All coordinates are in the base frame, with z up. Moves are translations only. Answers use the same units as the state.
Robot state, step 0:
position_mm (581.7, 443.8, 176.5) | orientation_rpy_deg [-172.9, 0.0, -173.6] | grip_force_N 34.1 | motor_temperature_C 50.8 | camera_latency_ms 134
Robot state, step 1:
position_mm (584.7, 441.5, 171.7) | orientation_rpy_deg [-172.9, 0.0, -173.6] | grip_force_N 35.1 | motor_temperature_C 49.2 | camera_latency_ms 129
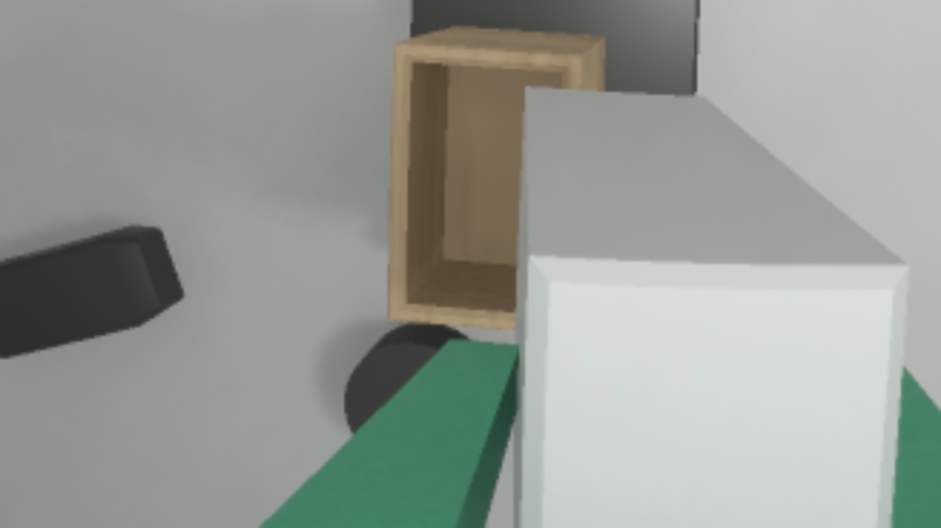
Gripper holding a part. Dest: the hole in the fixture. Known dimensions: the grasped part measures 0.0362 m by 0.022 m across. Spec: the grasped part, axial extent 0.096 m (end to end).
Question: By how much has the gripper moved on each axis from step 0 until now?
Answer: (3.0, -2.3, -4.8)

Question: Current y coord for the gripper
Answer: 441.5 mm

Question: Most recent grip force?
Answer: 35.1 N
